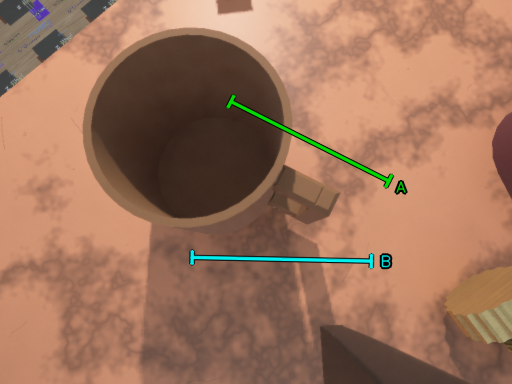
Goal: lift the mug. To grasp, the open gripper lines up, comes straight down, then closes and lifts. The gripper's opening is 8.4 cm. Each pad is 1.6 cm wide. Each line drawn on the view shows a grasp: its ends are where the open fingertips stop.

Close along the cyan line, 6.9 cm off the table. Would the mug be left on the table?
Yes
